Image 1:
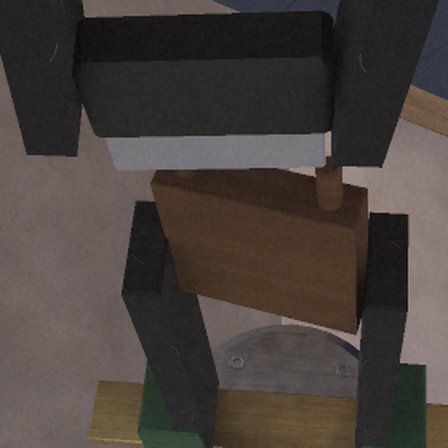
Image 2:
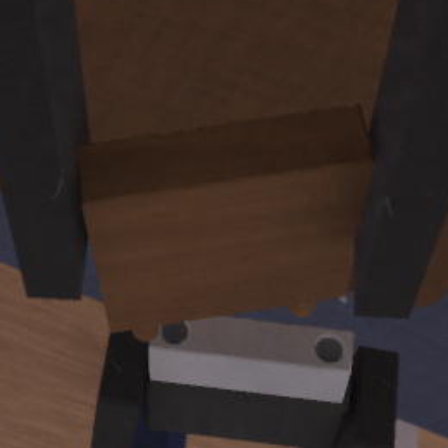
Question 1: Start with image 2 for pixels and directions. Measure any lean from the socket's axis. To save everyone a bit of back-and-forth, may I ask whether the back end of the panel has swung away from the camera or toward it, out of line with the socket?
Toward
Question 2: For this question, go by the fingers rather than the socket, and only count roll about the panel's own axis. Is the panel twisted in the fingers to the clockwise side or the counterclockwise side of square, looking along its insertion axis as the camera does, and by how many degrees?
the counterclockwise side, 12 degrees
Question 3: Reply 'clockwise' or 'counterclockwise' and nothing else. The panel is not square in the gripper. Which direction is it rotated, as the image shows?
counterclockwise
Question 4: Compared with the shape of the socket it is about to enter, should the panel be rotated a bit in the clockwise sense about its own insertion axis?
Yes
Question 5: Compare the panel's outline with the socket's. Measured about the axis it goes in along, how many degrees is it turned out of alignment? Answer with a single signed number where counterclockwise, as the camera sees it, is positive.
+16 degrees
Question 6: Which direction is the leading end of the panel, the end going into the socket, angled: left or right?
right
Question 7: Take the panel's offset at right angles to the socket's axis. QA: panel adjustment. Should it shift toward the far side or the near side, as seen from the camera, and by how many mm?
Near side, 1.9 mm
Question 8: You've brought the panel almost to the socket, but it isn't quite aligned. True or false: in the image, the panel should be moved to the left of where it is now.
False
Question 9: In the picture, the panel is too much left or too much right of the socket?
Too much left
